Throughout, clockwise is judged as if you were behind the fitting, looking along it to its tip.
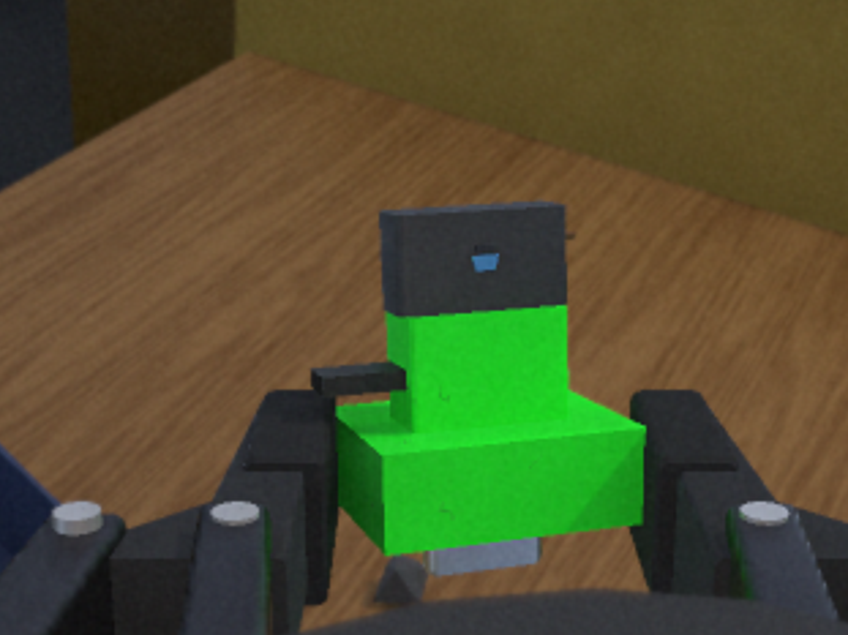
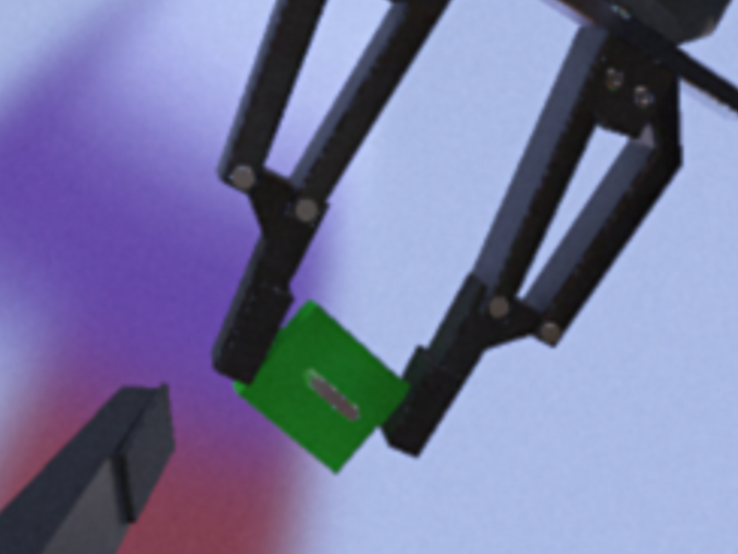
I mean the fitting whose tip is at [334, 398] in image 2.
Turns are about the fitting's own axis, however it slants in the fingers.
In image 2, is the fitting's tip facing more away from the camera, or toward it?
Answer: toward

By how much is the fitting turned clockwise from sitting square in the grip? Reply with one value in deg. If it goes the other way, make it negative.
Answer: -16
